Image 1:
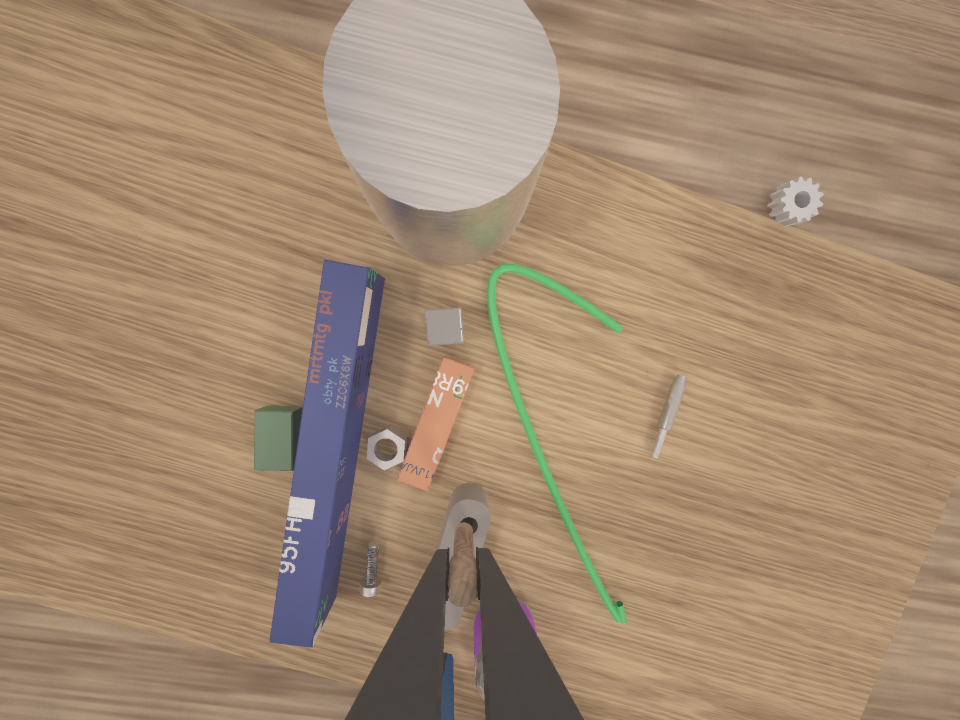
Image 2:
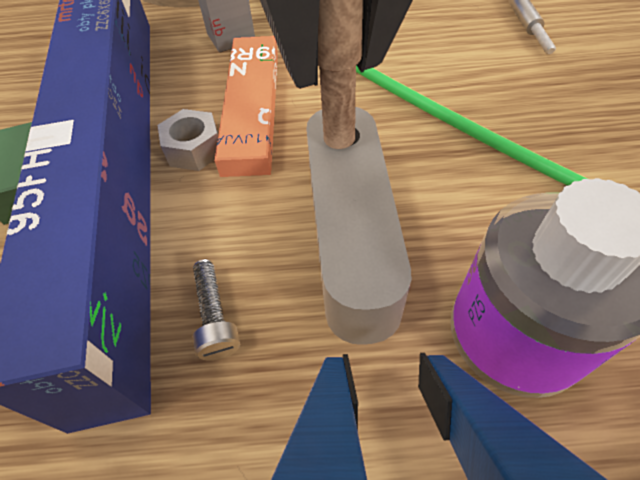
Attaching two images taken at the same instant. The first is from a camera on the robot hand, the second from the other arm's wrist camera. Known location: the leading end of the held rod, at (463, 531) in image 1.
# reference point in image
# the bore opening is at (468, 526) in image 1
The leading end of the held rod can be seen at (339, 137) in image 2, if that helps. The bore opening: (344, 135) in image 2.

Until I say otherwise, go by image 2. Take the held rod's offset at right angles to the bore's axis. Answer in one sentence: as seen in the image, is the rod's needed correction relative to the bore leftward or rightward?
Its needed correction is rightward.
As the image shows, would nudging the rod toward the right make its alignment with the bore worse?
No
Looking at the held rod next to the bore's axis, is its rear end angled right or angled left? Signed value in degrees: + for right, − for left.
-1
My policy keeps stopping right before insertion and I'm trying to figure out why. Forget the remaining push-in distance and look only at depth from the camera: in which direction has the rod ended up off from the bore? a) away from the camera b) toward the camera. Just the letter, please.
b
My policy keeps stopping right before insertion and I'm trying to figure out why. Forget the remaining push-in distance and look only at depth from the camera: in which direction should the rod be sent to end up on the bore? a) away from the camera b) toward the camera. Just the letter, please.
a
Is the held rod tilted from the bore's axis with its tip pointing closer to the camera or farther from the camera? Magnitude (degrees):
1 degree farther
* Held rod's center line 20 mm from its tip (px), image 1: (463, 554)
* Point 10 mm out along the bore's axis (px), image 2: (344, 108)
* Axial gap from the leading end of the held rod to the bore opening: 1.6 mm
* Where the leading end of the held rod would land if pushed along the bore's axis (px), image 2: (339, 141)
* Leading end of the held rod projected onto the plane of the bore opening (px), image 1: (463, 529)
